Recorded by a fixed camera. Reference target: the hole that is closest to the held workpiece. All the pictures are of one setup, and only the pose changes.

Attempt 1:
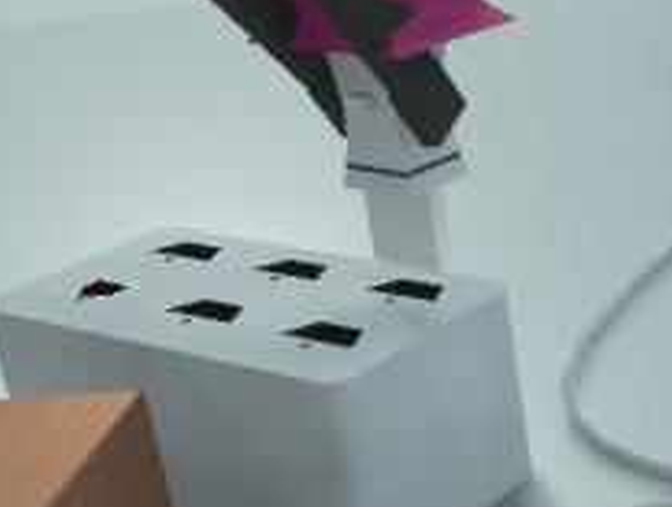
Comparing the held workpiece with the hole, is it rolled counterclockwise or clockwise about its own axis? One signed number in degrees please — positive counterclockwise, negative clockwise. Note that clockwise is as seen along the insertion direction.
-4
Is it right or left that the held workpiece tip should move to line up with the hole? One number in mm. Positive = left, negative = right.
3
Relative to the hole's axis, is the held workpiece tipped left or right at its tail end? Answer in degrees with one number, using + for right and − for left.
0
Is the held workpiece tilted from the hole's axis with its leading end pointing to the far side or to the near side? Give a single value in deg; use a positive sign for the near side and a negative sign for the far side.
0
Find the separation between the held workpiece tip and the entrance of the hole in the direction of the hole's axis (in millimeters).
9 mm

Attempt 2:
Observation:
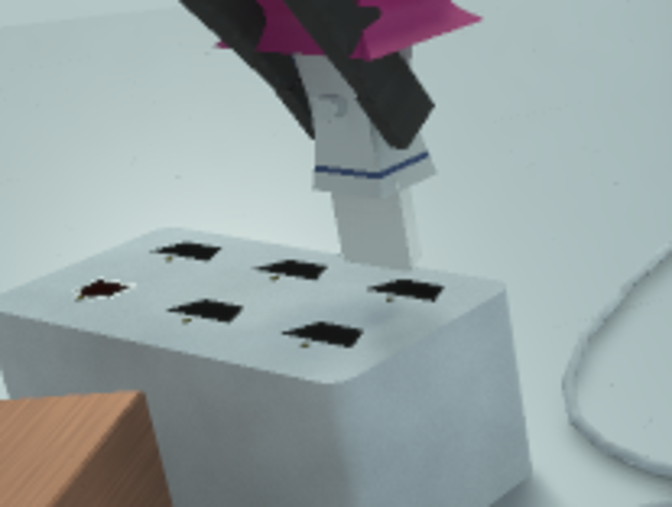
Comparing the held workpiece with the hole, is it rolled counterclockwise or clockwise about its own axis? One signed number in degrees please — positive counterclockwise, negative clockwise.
0
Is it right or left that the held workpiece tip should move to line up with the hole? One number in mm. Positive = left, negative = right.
-4
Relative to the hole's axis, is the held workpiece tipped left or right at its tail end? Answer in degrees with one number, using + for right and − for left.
0
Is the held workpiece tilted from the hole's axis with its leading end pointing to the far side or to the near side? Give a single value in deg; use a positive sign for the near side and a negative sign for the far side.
0
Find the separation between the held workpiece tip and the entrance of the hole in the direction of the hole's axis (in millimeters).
9 mm

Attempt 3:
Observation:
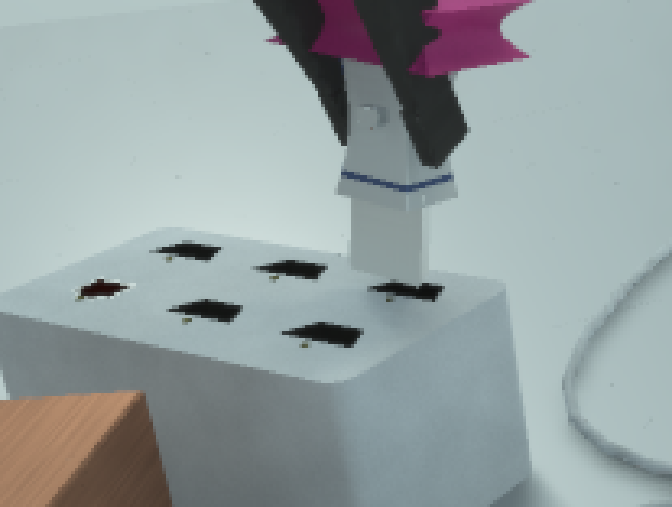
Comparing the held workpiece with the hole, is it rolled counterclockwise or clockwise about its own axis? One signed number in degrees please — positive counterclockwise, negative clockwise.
2
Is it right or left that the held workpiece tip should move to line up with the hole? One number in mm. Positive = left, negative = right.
-3
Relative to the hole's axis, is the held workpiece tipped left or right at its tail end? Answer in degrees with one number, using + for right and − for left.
10
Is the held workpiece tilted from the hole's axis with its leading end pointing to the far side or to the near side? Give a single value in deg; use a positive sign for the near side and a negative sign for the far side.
1
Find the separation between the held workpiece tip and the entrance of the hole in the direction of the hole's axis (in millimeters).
3 mm
